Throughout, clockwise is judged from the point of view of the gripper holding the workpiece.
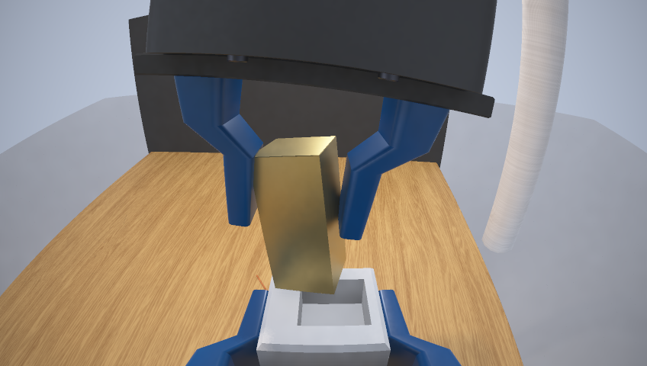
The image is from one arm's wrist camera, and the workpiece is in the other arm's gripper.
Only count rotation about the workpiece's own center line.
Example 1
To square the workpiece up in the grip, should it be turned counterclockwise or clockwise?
Counterclockwise

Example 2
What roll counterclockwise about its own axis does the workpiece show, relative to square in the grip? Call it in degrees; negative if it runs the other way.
-14
